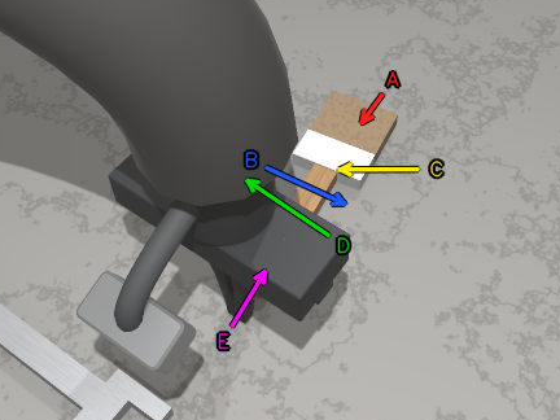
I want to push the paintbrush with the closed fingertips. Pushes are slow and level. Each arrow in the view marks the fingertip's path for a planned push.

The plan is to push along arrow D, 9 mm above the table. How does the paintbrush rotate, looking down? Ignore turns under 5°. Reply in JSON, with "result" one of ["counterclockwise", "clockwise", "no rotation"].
{"result": "clockwise"}
